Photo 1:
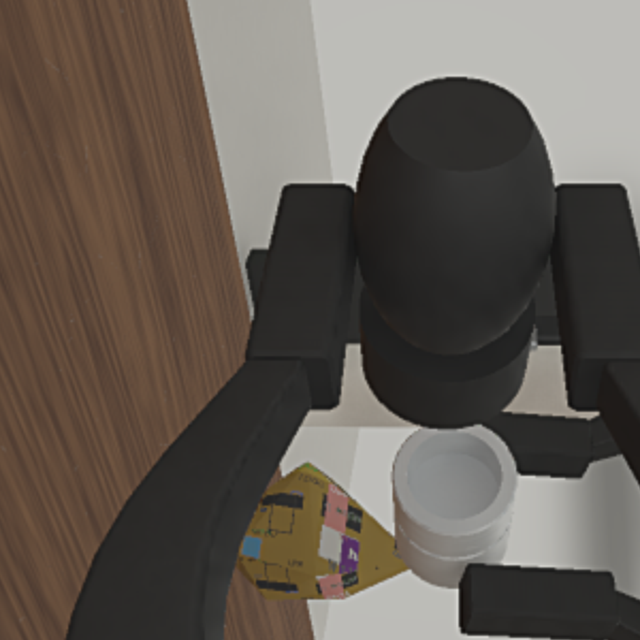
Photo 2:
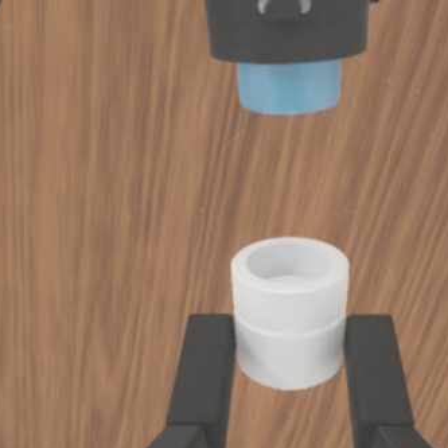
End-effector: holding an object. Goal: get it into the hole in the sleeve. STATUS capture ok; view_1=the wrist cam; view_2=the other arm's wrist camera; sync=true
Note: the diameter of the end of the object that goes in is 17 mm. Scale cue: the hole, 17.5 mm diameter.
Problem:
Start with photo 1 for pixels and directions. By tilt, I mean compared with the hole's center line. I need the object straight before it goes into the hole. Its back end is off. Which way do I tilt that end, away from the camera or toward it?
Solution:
Away from the camera.

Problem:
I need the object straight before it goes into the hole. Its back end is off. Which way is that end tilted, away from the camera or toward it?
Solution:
Toward the camera.

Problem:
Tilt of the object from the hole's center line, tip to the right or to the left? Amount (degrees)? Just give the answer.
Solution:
Left, 1°
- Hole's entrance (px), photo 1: (454, 473)
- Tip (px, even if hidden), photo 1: (442, 383)
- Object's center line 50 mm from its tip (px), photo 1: (458, 152)
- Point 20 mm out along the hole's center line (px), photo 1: (457, 413)
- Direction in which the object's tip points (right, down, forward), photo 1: [-0.03, 0.71, 0.71]
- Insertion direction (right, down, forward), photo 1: [0.00, 0.73, 0.69]
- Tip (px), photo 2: (289, 102)
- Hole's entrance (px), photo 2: (290, 261)
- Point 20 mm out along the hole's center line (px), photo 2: (290, 159)
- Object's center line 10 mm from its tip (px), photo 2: (288, 35)
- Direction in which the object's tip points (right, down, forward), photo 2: [0.04, 0.82, 0.58]
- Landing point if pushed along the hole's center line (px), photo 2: (289, 255)
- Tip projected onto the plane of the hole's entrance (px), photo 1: (439, 474)
